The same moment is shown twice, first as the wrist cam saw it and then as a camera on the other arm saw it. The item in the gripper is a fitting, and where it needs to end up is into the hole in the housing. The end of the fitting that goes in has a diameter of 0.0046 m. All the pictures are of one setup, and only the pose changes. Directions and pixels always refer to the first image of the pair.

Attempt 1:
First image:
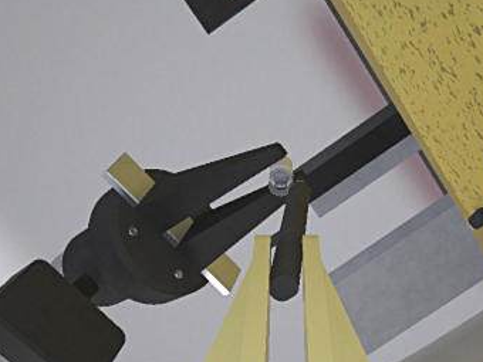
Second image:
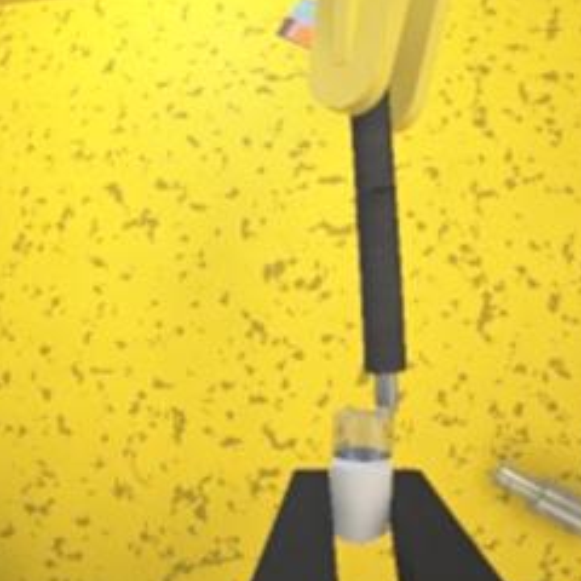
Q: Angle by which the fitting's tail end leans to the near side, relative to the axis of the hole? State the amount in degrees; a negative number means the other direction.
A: +2
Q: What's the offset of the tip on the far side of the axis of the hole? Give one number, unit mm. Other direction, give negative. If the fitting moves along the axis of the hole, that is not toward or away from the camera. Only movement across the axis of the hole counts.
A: 0.0
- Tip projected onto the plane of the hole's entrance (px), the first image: [300, 184]
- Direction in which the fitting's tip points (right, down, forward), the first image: [0.09, -0.41, 0.91]

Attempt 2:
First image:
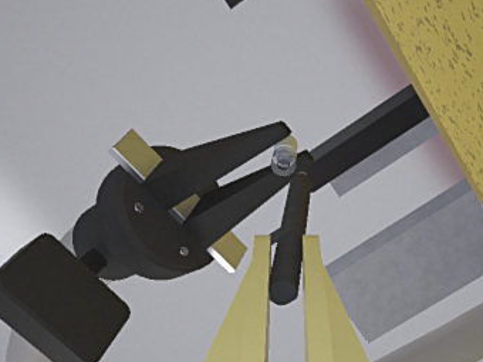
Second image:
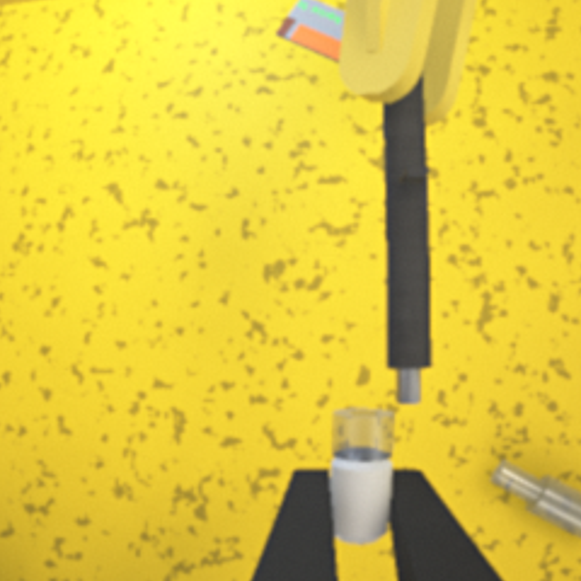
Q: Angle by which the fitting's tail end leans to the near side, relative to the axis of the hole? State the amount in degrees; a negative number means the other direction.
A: 0
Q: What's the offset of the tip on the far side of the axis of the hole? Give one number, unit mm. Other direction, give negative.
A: +4.0
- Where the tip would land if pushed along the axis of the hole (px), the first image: [302, 174]
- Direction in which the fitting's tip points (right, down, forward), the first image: [0.10, -0.47, 0.88]

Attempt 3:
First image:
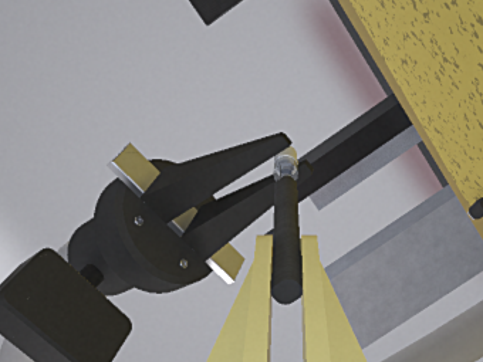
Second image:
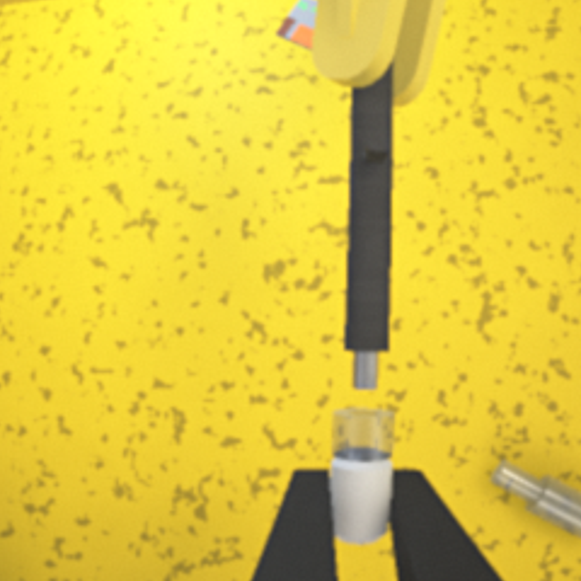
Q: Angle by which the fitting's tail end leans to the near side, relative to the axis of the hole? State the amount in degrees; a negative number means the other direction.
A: 0
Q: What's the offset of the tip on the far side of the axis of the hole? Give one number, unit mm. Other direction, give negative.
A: 0.0
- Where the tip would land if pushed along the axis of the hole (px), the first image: [285, 174]
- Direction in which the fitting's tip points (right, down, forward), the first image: [-0.01, -0.46, 0.89]
